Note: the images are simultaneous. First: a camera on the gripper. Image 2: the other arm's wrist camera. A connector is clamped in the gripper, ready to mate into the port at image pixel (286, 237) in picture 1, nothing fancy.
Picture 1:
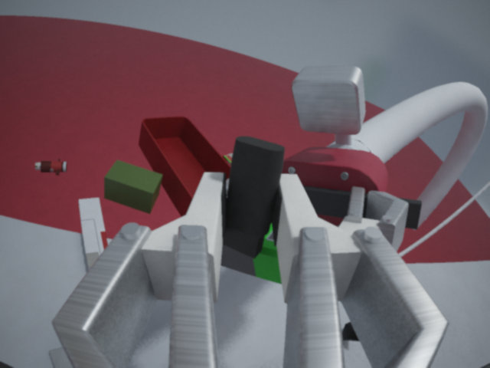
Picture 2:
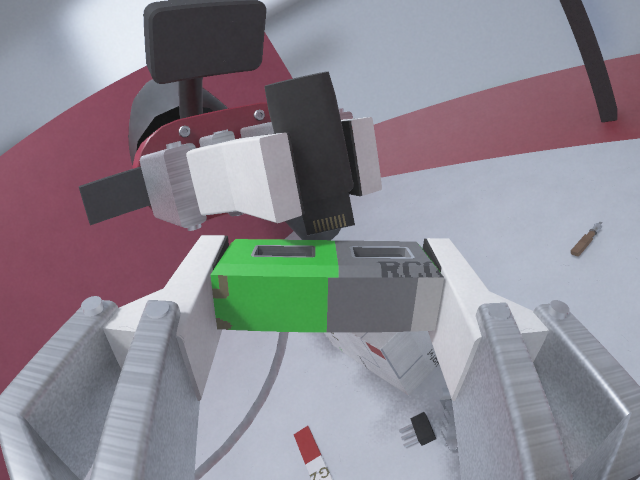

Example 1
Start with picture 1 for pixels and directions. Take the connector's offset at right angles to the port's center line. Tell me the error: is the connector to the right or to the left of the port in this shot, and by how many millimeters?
To the left, 17.1 millimeters
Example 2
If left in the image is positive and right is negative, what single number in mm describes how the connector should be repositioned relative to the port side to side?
-17.1 mm
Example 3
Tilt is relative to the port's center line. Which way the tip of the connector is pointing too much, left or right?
It points too much to the left.
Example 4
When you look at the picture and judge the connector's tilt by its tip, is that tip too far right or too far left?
The tip is too far left.
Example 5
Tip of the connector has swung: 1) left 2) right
1
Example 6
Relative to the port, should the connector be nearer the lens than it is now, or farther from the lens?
Farther
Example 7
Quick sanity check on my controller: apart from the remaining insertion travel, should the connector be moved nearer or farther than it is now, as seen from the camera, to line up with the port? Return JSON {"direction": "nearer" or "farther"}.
{"direction": "farther"}
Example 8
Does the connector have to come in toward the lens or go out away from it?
out
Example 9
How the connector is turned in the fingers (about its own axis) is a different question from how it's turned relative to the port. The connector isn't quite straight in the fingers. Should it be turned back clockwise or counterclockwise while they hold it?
It should be turned back counterclockwise, 29 degrees.
